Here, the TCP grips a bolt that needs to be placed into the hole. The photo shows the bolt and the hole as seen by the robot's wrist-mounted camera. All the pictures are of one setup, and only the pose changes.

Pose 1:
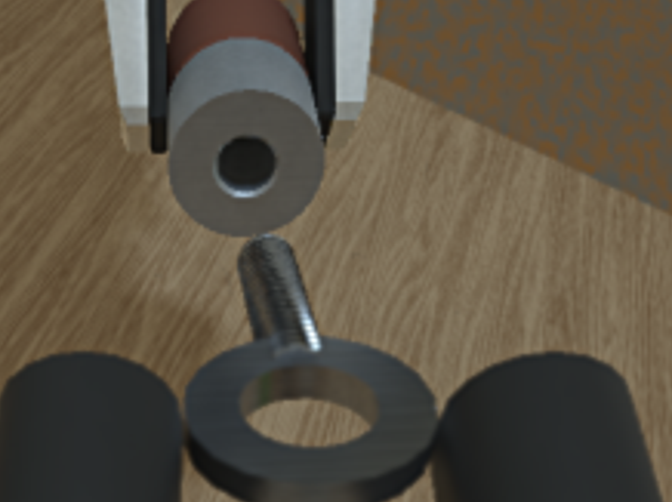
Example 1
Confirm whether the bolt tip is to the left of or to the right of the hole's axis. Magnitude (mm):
0.7 mm right

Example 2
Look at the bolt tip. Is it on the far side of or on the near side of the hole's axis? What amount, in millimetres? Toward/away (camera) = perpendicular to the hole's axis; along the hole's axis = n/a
4.5 mm to the near side
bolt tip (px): (265, 259)
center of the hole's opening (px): (246, 166)

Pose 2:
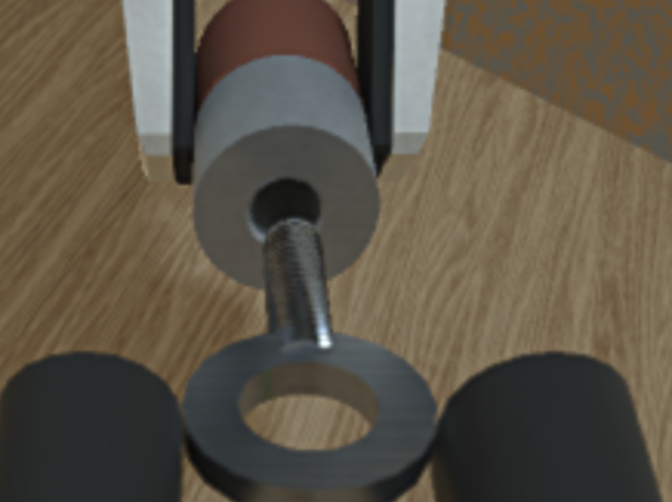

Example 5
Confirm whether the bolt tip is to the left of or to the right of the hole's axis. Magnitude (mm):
0.3 mm right

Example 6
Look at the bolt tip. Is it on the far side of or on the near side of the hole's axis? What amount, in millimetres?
0.2 mm to the far side
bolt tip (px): (292, 243)
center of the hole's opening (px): (285, 213)

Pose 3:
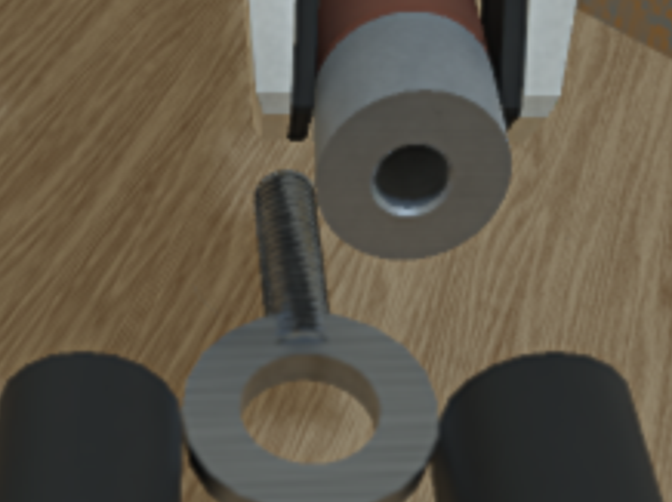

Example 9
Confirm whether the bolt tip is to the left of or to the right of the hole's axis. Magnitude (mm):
10.3 mm left

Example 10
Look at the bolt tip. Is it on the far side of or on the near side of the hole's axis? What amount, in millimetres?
3.3 mm to the near side
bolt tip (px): (283, 192)
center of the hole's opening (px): (412, 180)

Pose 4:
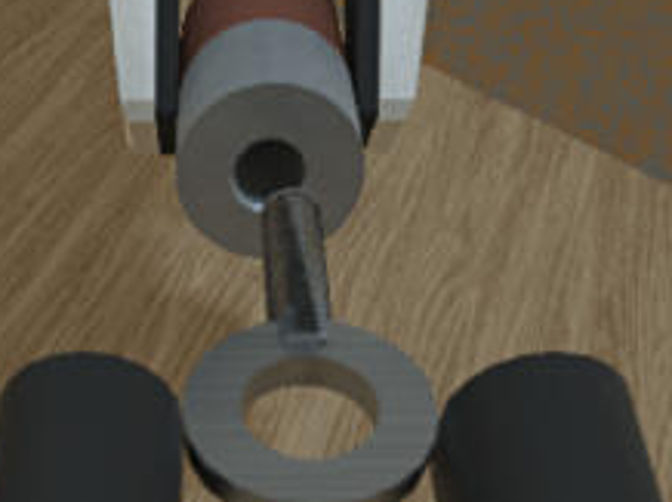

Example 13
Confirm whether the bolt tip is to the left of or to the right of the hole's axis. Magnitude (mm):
1.4 mm right

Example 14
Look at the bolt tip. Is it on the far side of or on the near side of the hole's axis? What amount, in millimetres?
0.4 mm to the far side
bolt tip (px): (290, 211)
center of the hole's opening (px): (270, 175)

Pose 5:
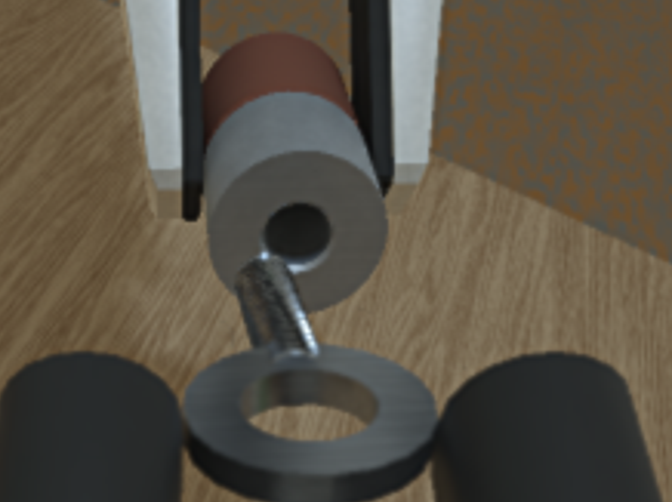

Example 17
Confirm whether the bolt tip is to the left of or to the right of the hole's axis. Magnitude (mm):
3.6 mm left
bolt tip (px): (262, 279)
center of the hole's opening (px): (297, 237)

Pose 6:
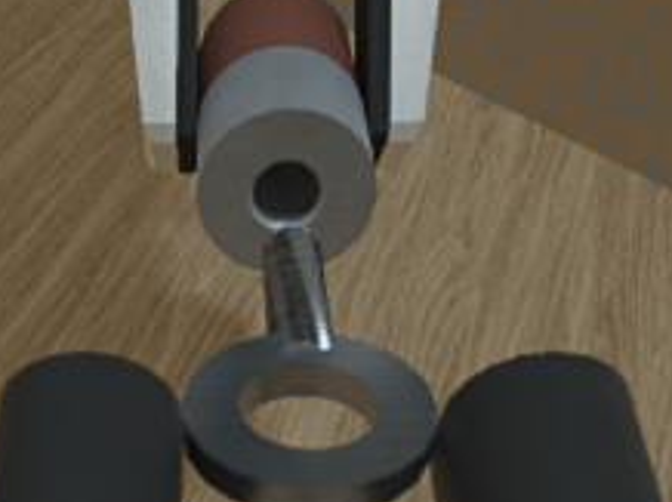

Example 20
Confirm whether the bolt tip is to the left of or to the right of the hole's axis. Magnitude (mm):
0.0 mm

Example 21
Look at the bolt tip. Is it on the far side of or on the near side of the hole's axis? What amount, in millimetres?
0.0 mm
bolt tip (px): (291, 249)
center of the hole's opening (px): (286, 195)
